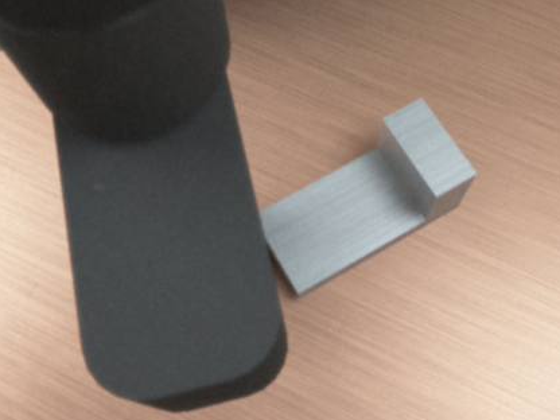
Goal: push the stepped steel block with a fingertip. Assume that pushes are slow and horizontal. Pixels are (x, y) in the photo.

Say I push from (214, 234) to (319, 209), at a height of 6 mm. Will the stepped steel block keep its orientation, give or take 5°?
Yes
